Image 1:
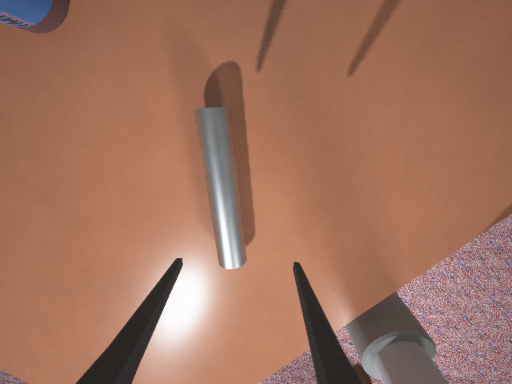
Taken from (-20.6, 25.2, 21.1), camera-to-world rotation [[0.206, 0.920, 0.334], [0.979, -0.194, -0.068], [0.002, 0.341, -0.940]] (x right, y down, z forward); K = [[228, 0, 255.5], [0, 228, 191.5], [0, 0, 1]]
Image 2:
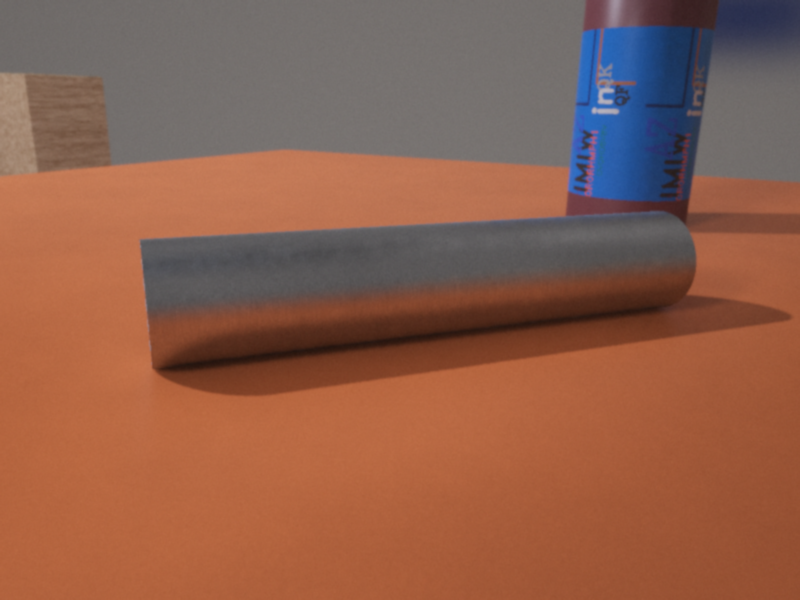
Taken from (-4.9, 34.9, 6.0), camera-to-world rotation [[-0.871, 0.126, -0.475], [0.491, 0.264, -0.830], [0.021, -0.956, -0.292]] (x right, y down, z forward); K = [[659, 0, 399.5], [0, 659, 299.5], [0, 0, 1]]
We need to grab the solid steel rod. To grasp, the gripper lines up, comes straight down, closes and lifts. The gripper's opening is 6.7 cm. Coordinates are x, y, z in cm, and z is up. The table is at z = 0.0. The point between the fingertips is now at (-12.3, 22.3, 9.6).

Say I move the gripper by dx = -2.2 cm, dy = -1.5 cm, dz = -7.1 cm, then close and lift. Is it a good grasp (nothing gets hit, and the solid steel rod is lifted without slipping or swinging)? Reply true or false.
false

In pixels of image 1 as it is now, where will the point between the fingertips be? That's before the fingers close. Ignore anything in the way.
(220, 194)

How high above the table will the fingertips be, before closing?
2.5 cm

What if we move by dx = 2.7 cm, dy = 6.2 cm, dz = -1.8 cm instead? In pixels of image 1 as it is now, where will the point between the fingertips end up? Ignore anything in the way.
(335, 262)

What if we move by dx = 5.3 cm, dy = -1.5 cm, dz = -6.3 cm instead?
(240, 269)

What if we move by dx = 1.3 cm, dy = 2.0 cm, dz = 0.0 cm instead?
(275, 275)

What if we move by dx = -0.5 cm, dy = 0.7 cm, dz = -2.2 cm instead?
(248, 235)
